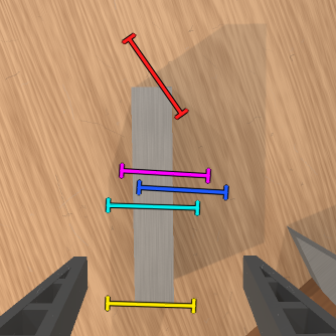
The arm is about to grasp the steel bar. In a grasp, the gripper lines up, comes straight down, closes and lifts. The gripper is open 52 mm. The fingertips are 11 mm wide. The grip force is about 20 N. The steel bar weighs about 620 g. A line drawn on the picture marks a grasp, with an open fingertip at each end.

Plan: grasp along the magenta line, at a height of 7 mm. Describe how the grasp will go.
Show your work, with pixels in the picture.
Open fingertips: (121, 170) and (208, 175)
Way in: clear.
The fingers overlap it by 23 mm from their tips.
Width at the pads: 21 mm
Once gripped, the pads press on it head-on.
Weight: about 620 g
Center of mass: (153, 191), 10 mm horizontally from the middle of where it's gripped
The pads can hold that.
Answer: It's held firmly, and lifts cleanly.
